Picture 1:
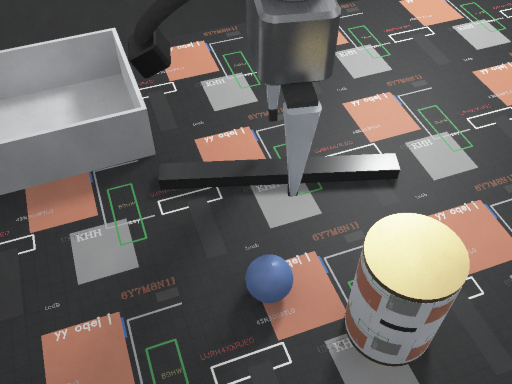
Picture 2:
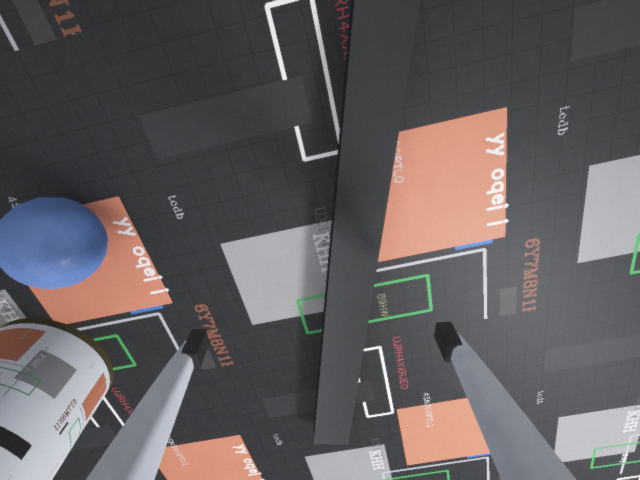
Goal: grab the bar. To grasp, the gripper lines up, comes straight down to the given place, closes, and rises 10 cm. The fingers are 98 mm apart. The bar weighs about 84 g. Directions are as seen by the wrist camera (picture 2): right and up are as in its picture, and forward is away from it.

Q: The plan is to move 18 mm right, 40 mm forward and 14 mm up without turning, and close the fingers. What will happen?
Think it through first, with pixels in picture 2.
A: Open fingertips: (265, 290) and (444, 285)
Their height above the table: 8 mm
Way in: clear.
The fingers overlap it by 8 mm from their tips.
Width at the pads: 24 mm
Once gripped, the pads press on it about 5° from head-on.
Weight: about 84 g
Center of mass: (349, 281), 4 mm horizontally from the middle of where it's gripped
The pads can hold that.
Answer: It's held firmly, and lifts cleanly.

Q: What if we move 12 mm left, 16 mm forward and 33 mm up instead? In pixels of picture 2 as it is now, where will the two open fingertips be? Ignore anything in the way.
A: (193, 258) and (397, 252)

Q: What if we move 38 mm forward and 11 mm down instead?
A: (230, 338) and (411, 332)

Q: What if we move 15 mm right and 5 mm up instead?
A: (243, 323) and (469, 316)

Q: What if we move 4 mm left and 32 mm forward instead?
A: (220, 319) and (407, 314)

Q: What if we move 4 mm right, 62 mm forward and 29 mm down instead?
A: (246, 355) and (407, 350)

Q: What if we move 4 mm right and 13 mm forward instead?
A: (225, 328) and (433, 322)

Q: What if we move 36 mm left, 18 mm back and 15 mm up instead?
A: (100, 310) and (356, 302)
